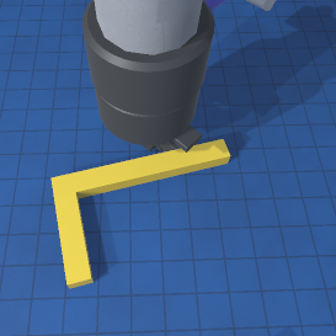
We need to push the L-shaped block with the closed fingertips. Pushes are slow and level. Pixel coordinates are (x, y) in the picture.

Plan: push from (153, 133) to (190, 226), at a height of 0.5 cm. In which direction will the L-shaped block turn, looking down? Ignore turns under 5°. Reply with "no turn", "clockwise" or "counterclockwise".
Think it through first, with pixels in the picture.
In the picture, it goes mostly down.
The center of mass is at (122, 190).
The push's line passes right of the center of mass.
Pushing down, right of the center of mass, turns it clockwise.
Answer: clockwise
